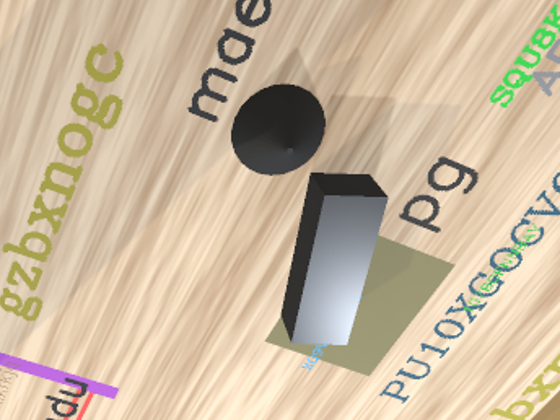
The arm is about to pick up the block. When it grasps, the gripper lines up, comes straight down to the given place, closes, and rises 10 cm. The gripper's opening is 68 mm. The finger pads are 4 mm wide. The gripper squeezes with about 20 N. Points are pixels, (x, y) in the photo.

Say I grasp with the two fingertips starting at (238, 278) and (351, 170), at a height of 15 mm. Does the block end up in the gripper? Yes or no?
No
